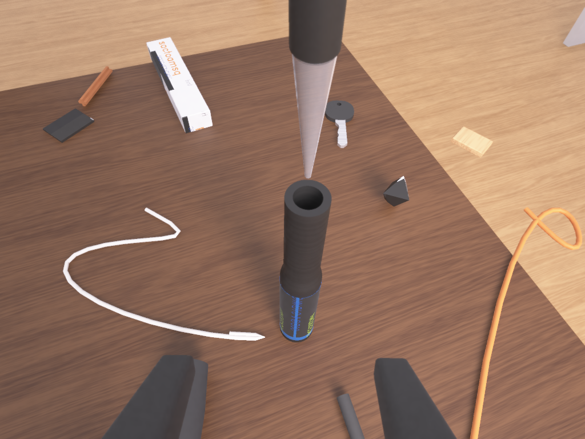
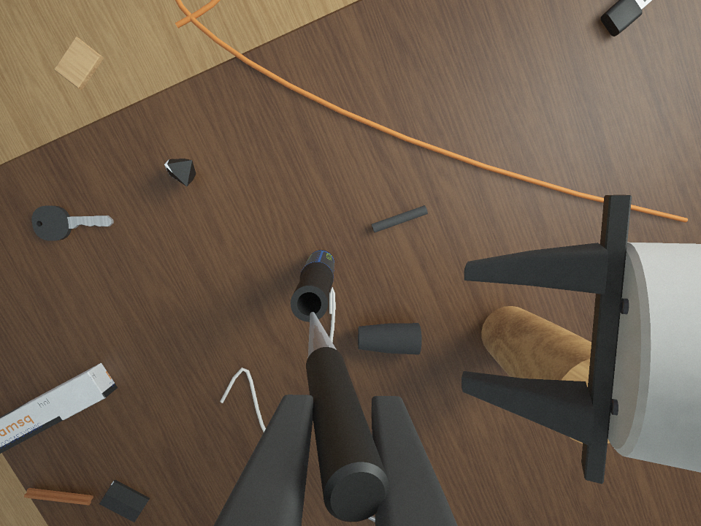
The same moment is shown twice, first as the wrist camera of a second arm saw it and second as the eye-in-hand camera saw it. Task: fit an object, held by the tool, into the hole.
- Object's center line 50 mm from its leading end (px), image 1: (315, 40)
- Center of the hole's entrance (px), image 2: (309, 303)
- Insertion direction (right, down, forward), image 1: [-0.02, 0.58, 0.82]
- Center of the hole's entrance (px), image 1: (308, 197)
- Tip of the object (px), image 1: (307, 175)
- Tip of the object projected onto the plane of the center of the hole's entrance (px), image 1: (305, 202)
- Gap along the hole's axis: 14.0 mm
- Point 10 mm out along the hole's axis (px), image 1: (309, 178)
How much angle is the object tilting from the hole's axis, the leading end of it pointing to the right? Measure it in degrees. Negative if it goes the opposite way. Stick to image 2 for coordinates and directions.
-8.0
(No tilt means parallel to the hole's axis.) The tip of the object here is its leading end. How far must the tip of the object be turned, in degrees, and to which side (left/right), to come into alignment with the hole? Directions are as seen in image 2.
8.0 degrees, right
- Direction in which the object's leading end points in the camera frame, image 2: [-0.17, -0.17, 0.97]
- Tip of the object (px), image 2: (312, 314)
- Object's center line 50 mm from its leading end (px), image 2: (325, 366)
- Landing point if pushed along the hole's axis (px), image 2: (314, 305)
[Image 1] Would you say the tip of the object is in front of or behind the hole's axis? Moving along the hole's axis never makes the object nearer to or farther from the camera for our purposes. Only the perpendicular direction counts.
In front
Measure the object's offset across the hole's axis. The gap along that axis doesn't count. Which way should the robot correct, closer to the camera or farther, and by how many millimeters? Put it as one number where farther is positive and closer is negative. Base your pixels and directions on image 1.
+2.4 mm
